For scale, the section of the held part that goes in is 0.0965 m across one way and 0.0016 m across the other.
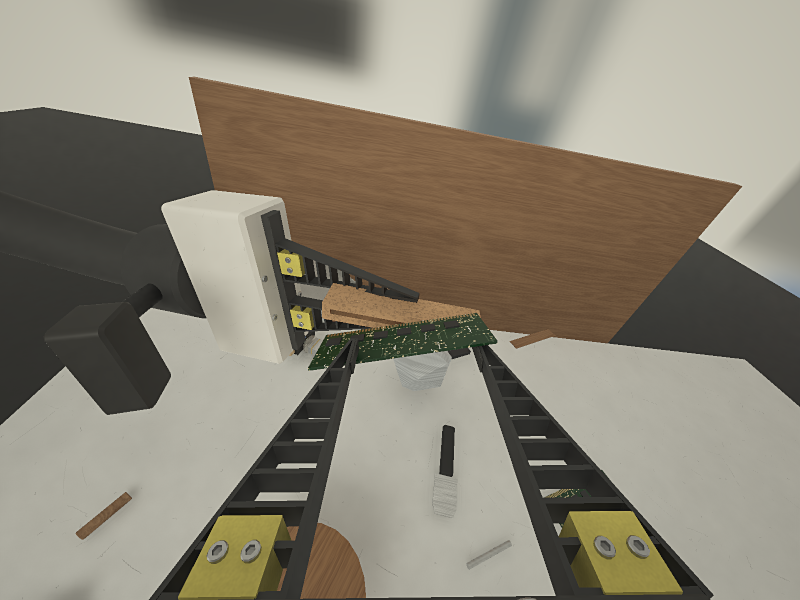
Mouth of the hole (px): [402, 324]
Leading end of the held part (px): [401, 324]
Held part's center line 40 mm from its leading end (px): [402, 354]
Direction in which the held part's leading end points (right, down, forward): [-0.03, -0.31, 0.95]
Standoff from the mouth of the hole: 10.4 mm
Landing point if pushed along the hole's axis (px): [402, 315]
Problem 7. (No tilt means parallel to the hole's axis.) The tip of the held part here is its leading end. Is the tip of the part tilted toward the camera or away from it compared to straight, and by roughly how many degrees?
Away from the camera, 17°
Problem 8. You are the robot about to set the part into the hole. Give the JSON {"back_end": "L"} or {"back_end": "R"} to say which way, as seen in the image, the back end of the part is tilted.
{"back_end": "R"}
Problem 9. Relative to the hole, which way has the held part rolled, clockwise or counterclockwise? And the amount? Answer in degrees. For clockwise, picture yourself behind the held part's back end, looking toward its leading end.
Counterclockwise, 18°
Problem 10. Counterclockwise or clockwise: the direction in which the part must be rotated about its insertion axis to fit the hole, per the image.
clockwise
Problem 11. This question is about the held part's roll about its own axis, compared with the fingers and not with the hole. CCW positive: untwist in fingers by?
-8°
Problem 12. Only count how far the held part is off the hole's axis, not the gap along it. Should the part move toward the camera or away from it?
away
